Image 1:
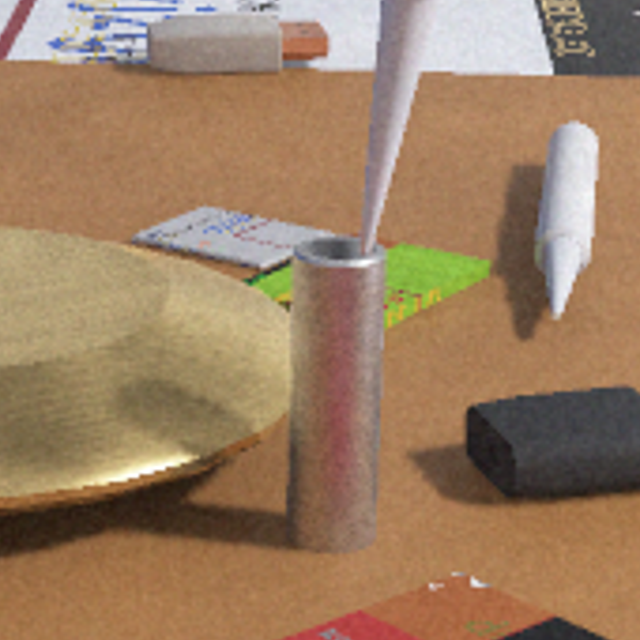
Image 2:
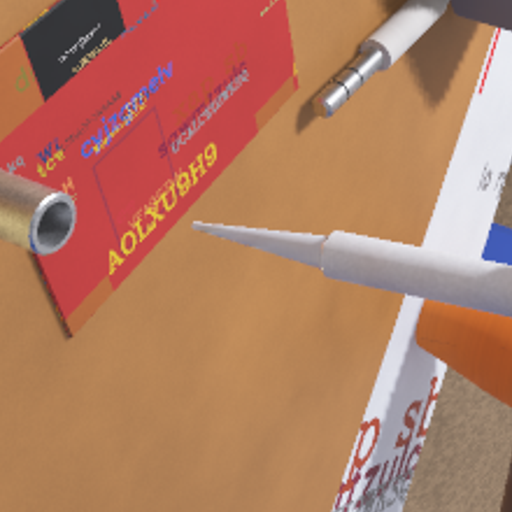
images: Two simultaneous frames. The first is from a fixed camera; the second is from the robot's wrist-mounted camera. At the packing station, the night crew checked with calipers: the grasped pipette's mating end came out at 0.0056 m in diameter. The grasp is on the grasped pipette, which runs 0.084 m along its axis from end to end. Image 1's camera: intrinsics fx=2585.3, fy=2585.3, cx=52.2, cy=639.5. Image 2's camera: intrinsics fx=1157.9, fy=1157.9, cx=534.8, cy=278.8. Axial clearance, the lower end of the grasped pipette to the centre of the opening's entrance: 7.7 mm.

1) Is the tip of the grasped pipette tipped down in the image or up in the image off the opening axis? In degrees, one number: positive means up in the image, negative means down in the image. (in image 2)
-7
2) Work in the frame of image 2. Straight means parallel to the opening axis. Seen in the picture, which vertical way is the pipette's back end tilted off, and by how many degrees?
Up, 7°
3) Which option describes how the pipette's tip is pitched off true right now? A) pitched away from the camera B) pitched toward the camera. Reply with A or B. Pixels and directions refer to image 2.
A
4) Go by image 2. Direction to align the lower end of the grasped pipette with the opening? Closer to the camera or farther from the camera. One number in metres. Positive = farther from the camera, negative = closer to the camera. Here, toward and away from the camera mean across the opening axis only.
-0.0241
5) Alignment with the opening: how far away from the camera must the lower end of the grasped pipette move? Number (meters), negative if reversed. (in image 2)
-0.0241
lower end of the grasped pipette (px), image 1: (364,252)
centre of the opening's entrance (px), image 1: (339,248)
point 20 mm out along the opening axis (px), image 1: (344,62)
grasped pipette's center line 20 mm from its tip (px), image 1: (401,46)
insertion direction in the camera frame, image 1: [0.02, 0.90, 0.44]
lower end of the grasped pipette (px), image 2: (193,225)
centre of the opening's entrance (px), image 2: (54,224)
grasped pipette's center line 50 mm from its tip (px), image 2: (462,281)
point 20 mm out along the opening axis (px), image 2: (165,267)
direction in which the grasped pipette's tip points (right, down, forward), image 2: [-0.94, -0.19, 0.29]
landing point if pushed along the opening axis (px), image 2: (156,211)
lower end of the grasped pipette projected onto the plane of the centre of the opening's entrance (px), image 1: (361,328)
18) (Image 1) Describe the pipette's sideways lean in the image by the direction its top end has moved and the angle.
Right, 8°
